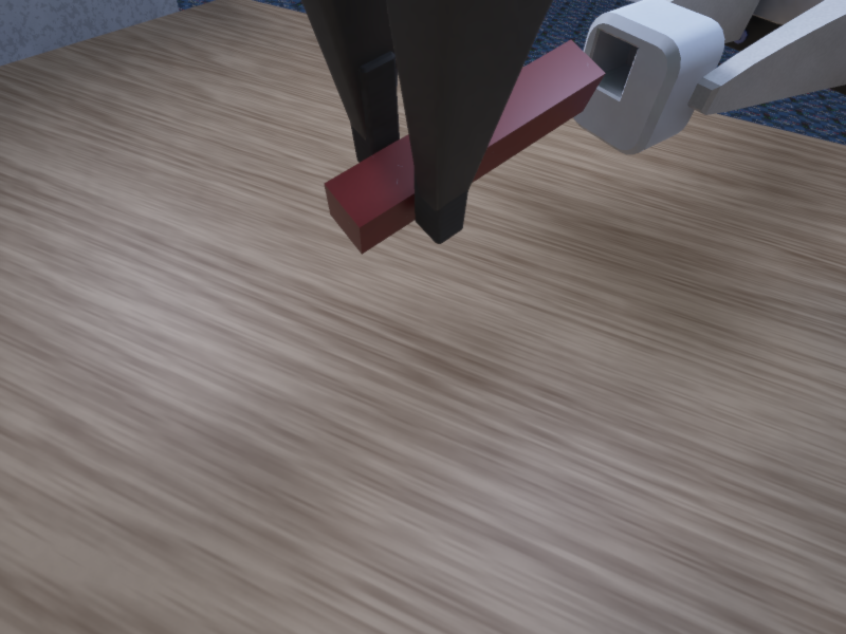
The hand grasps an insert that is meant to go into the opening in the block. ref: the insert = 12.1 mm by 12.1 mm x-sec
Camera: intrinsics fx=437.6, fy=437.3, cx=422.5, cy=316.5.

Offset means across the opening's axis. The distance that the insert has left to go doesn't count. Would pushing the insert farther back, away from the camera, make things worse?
No
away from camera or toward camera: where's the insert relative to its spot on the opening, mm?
toward camera, 1.3 mm
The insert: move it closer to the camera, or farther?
Farther
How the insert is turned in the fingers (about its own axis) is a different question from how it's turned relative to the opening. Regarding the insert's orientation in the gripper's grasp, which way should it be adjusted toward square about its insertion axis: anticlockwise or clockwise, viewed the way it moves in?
Anticlockwise
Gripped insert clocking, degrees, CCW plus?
-8°
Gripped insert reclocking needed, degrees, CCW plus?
+8°
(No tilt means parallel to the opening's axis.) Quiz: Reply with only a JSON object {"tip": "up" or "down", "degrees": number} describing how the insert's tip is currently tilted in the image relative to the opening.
{"tip": "up", "degrees": 8}
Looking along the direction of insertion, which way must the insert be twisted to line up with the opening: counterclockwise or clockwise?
counterclockwise
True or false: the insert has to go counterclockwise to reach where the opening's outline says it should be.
True.
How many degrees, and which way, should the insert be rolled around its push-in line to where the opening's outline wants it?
19° counterclockwise.
